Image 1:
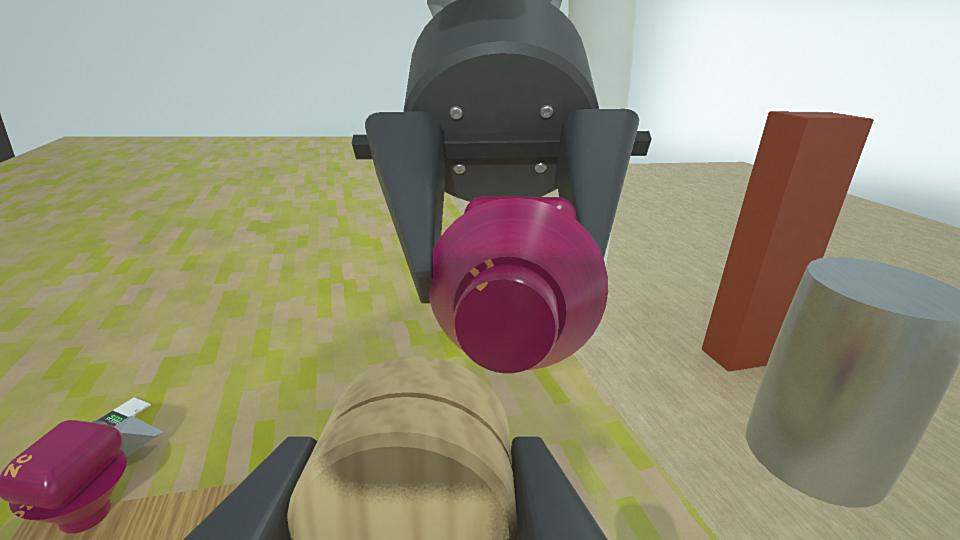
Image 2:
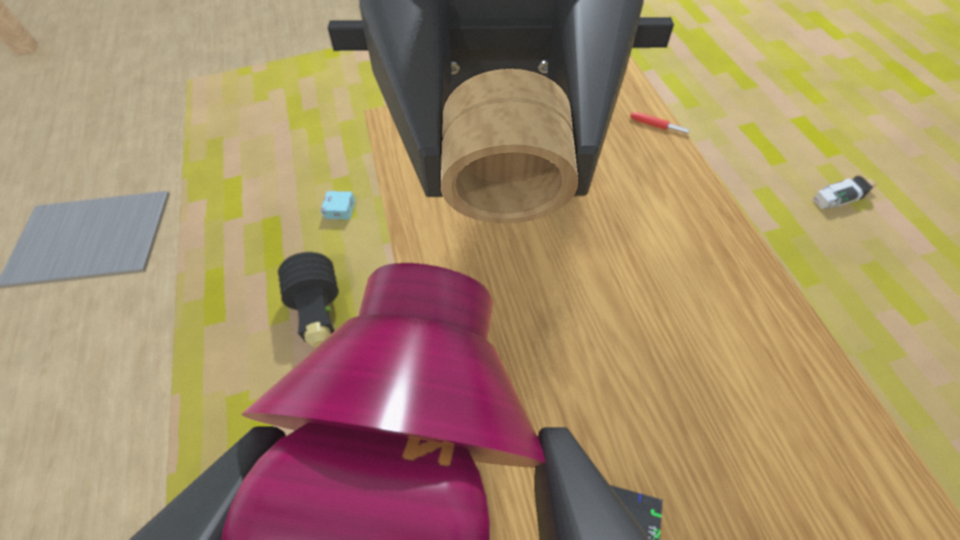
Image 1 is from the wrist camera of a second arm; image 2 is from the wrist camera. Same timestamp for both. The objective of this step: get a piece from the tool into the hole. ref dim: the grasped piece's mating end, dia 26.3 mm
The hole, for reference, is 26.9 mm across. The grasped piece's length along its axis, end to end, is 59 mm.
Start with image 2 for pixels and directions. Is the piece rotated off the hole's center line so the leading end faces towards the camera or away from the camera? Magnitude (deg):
Towards, 1°
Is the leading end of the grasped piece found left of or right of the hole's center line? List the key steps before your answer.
Leading end at (431, 288), hole at (508, 188)
Gap along the axis ≈ 30.8 mm
Pushed straight in, it lands at (436, 167)
Its miss has a component of 72.6 px left
Scale that way ≈ 4.11 px/mm
Offset = 72.6 / 4.11 = 17.7 mm
So: Left
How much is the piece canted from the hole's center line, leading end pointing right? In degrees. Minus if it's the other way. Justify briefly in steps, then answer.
Leading end at (431, 288)
30 mm back along its center line: (401, 437)
If it were straight, that would be at (425, 439)
The difference has a component of 25.0 px left
At about 5.44 px/mm, that's 25.0 / 5.44 = 4.6 mm
Its back end leans asin(4.6 / 30) = 9° that way, so its leading end points right
So: 9
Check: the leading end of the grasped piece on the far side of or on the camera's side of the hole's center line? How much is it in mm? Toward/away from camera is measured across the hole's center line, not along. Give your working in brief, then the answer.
Image 2: leading end at (431, 288), hole at (508, 188)
Image 1: leading end at (504, 327), hole at (420, 436)
Let g be the gap along the axis, d the offset away from image 2's camera, and s the offset to the right in image 2
s ≈ -17.7 mm
In image 2 it looks 19.8 mm out along the axis: 0.83 g + 0.56 d + 0.05 s = 19.8
In image 1 it looks 28.1 mm out along the axis: 0.59 g - 0.79 d - 0.17 s = 28.1
Solving: g = 30.8 mm, d = -8.7 mm
So: Camera's side, 8.7 mm
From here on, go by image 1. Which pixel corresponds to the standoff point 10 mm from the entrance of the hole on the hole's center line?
(425, 407)
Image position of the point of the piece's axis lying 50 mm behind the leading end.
(520, 271)
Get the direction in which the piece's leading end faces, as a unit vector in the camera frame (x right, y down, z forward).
[-0.15, 0.28, -0.95]
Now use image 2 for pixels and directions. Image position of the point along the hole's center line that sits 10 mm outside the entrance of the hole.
(510, 223)
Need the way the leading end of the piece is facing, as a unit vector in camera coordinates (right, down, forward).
[0.15, -0.91, 0.40]
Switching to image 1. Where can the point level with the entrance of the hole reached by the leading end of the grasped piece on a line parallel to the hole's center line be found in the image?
(512, 395)
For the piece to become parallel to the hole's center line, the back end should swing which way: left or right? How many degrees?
Left, 9°
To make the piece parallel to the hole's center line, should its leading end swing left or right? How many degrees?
Right, 9°
